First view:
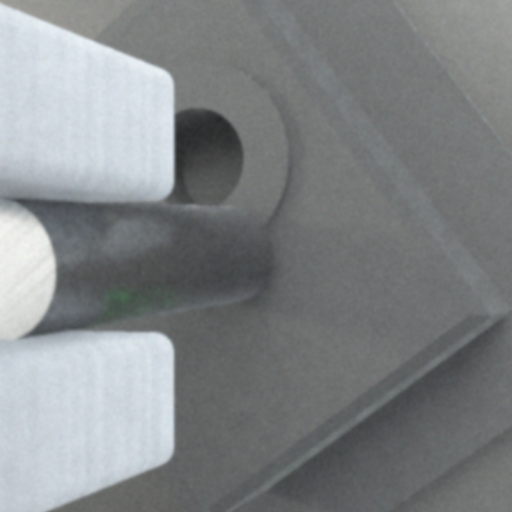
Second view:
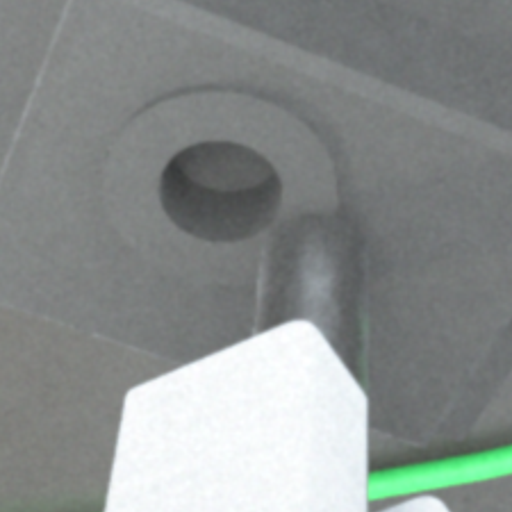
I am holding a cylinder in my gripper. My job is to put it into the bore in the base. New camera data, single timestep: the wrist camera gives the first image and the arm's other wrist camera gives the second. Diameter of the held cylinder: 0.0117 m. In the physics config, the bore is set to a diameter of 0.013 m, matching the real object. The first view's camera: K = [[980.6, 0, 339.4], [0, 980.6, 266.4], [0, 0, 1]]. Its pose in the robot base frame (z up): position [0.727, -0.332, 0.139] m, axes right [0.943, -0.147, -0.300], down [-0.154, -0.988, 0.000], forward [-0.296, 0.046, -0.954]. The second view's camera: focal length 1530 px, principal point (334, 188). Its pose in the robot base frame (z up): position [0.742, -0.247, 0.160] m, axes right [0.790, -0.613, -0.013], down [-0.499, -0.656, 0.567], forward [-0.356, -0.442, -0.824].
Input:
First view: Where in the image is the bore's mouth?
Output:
(195, 160)
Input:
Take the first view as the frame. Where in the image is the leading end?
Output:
(229, 254)
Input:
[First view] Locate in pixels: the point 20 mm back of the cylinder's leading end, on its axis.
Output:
(144, 260)
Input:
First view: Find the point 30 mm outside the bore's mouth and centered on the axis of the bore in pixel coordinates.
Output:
(55, 127)
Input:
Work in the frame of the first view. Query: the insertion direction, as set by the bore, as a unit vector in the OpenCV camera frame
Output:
[0.30, 0.00, 0.95]
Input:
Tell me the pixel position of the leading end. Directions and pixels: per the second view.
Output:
(315, 256)
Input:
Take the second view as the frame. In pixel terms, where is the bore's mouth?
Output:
(220, 192)
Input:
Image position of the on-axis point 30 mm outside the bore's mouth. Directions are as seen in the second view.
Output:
(195, 386)
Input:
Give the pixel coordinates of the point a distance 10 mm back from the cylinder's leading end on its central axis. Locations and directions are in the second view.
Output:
(312, 319)
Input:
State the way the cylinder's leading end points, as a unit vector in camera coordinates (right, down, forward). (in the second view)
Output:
[0.02, -0.61, 0.79]
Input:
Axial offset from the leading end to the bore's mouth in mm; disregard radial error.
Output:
0.5 mm
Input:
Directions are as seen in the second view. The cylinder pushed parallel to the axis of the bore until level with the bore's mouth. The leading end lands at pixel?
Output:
(315, 253)
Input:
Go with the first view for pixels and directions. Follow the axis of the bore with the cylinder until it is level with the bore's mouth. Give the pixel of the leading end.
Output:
(231, 254)
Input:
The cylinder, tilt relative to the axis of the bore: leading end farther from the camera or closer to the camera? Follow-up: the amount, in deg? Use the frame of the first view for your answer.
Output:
2° closer
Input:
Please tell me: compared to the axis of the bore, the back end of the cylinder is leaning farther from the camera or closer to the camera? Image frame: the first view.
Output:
Farther
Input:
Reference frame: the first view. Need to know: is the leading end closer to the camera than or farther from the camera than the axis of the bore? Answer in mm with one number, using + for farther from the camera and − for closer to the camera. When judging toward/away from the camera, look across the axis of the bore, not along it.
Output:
-6.5
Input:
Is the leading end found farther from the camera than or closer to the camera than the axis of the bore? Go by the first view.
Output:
Closer
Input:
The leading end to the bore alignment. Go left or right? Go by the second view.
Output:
Left
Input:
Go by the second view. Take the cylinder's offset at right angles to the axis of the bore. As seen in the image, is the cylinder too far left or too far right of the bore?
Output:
Too far right
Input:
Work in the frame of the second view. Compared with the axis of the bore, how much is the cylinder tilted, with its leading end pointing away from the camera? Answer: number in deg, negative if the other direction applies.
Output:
-3
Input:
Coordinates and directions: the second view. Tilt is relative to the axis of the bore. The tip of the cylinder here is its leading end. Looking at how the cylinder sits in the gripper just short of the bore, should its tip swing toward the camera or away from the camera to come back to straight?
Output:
Its tip should swing 3° away from the camera.
